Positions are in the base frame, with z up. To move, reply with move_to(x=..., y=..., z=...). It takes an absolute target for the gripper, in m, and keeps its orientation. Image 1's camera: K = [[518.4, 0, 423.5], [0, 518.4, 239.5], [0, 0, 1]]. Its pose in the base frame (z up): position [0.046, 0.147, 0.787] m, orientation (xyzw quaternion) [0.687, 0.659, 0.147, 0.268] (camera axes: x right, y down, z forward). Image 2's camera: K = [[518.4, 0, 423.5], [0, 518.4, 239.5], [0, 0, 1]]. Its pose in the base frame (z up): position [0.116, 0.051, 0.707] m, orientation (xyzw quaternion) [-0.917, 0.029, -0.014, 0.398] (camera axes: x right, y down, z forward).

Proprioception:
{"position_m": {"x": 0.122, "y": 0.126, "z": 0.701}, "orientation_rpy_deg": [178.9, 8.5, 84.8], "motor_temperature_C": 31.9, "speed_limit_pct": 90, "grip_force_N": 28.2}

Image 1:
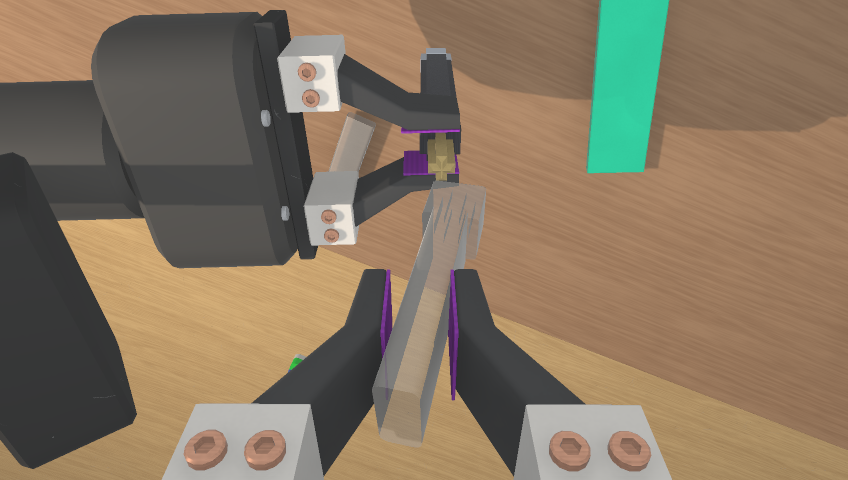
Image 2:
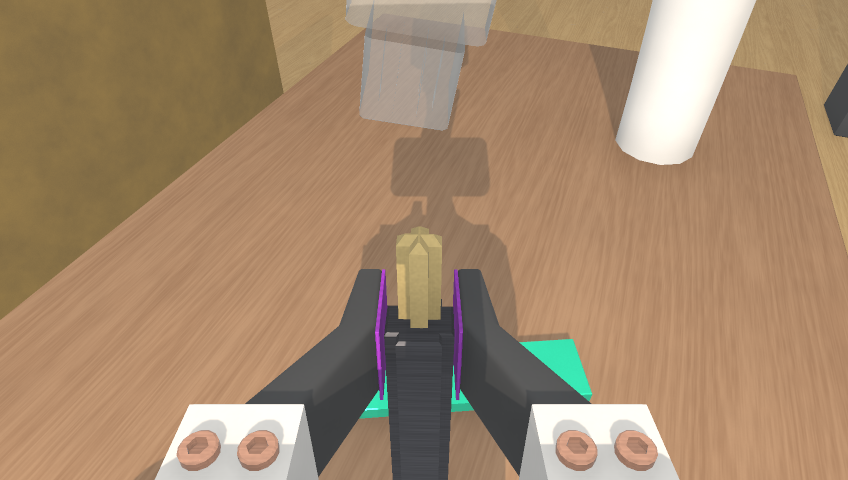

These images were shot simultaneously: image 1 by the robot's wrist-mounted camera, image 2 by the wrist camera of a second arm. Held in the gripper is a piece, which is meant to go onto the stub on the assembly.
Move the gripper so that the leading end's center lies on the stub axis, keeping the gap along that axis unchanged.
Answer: move_to(x=0.124, y=0.122, z=0.702)
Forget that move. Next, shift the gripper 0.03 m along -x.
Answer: move_to(x=0.092, y=0.126, z=0.701)
